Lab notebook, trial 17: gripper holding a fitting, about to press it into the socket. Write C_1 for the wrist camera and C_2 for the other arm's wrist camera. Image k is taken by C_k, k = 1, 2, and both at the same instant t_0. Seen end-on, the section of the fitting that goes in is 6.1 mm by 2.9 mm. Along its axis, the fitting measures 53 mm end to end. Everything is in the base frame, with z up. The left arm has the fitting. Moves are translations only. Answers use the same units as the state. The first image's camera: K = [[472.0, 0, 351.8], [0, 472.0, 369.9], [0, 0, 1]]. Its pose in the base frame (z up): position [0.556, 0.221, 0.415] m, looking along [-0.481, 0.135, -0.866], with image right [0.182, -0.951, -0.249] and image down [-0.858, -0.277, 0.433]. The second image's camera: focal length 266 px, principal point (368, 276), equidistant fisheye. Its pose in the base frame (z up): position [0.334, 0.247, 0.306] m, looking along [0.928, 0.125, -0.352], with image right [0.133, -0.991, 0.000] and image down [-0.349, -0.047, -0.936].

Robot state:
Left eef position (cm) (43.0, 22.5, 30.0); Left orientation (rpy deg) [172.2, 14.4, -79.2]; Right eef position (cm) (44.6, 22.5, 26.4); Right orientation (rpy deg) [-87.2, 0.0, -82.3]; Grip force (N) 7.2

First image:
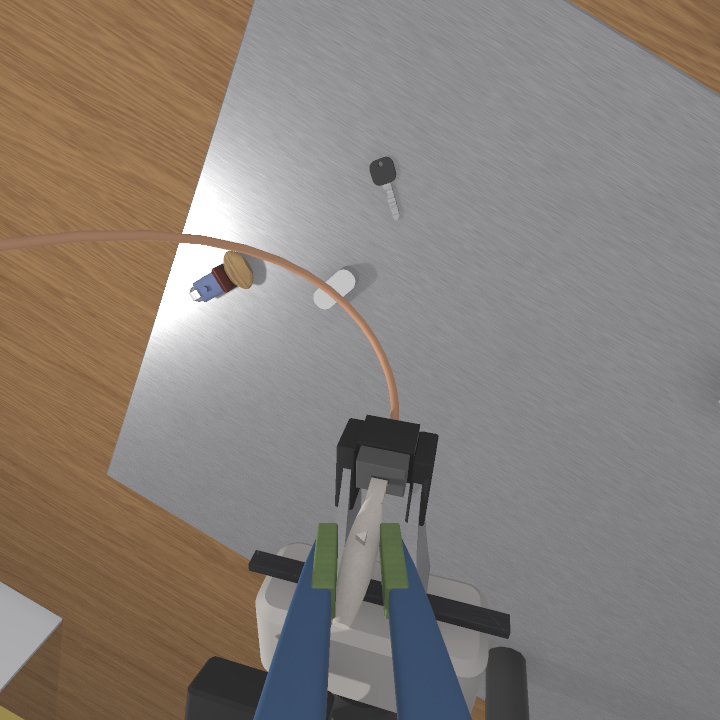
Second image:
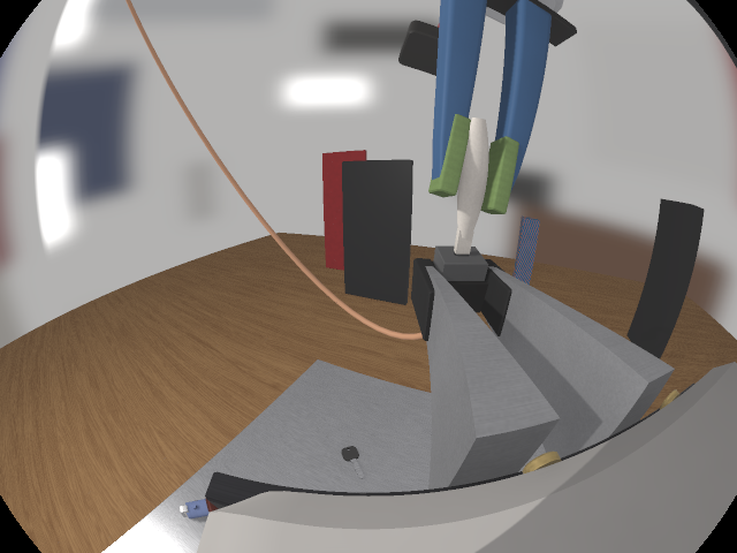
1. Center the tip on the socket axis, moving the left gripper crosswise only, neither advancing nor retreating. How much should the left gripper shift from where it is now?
(0.0, 0.0, 0.0)

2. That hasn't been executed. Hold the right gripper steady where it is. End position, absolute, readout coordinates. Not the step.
(44.6, 22.5, 26.4)
